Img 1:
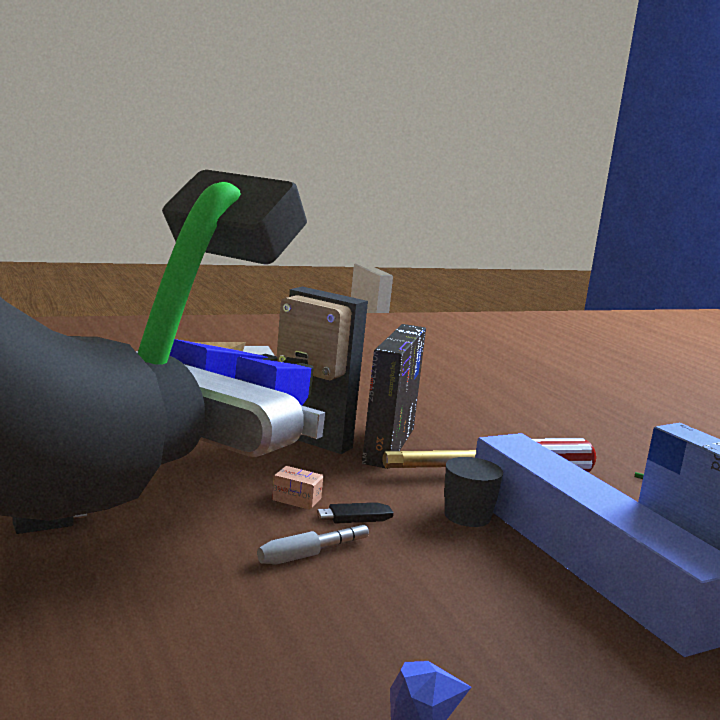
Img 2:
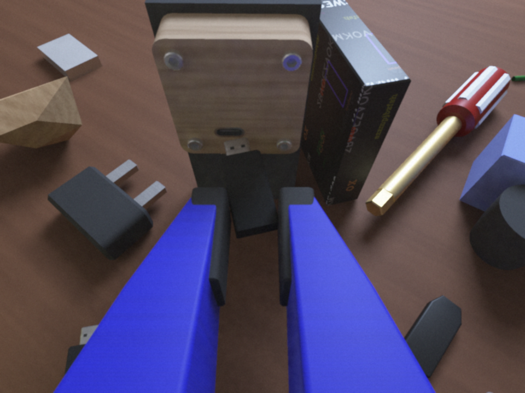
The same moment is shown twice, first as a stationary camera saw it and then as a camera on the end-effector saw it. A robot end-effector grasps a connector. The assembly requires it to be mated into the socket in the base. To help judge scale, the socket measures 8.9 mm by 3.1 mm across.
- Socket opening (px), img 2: (229, 132)
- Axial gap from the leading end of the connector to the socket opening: 2.8 mm
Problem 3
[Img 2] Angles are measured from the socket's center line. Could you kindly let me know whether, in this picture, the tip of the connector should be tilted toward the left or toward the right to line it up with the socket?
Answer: The tip should be tilted toward the right.
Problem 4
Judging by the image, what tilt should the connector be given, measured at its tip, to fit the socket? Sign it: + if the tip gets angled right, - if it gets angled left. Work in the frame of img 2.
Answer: 15°
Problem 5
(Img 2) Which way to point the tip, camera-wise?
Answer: Away from the camera.
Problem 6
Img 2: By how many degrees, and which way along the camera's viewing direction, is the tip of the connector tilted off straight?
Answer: 9° toward the camera
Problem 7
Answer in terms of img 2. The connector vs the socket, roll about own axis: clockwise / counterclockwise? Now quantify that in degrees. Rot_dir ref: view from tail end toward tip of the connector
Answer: 0 deg
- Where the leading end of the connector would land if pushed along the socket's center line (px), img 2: (236, 134)
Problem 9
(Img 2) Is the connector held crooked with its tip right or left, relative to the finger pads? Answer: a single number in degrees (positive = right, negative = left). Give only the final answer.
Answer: -14
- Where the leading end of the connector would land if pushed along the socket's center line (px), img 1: (304, 358)
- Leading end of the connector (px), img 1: (301, 358)
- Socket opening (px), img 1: (301, 355)
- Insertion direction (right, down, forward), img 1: [0.50, -0.19, 0.84]
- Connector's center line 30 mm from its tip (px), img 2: (256, 223)
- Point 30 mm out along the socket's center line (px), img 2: (223, 207)
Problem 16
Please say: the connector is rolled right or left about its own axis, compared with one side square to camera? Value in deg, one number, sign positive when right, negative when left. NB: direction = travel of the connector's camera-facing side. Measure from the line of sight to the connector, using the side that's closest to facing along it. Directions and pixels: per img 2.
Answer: 4
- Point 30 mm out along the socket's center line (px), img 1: (271, 365)
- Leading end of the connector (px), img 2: (235, 140)
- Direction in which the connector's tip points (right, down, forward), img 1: [0.29, -0.40, 0.87]
